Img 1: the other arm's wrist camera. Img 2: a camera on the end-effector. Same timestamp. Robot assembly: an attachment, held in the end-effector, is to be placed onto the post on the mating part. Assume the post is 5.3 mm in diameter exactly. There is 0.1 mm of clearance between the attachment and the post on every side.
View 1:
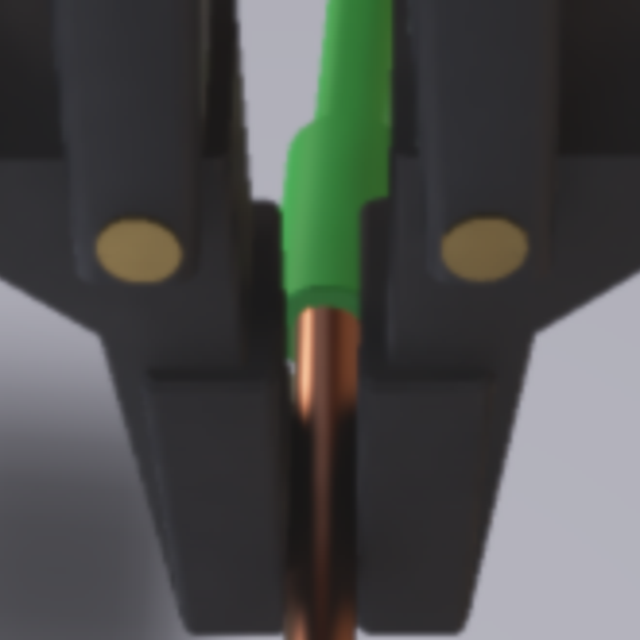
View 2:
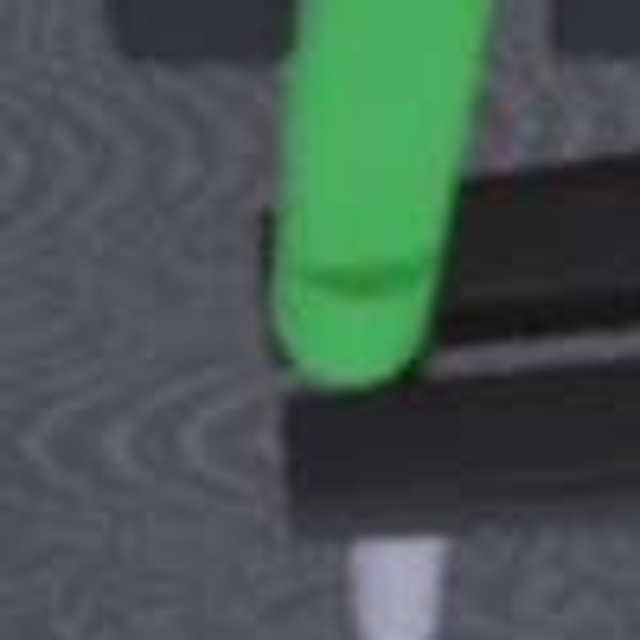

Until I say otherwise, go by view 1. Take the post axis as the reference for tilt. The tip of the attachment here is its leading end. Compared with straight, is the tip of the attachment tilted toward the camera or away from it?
The tip is tilted 4° away from the camera.
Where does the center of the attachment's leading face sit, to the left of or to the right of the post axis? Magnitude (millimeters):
0.4 mm right
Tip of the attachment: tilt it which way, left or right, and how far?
4° to the right
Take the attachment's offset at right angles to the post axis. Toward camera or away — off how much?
3.7 mm away from the camera.
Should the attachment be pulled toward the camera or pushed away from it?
pulled
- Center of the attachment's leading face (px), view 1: (331, 333)
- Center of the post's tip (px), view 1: (327, 331)
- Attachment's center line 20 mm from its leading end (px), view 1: (350, 144)
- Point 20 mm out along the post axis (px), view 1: (331, 147)
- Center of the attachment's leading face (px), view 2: (349, 311)
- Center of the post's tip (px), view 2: (404, 320)
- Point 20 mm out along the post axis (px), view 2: (406, 242)
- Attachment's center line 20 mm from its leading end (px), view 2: (363, 208)
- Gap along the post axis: 3.3 mm
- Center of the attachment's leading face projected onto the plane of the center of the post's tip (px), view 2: (350, 322)
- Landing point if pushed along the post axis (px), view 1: (331, 365)
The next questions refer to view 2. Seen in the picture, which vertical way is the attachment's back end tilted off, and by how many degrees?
Up, 4°
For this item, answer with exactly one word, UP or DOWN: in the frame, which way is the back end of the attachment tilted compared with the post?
UP
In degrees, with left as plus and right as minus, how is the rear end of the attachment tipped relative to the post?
-3°
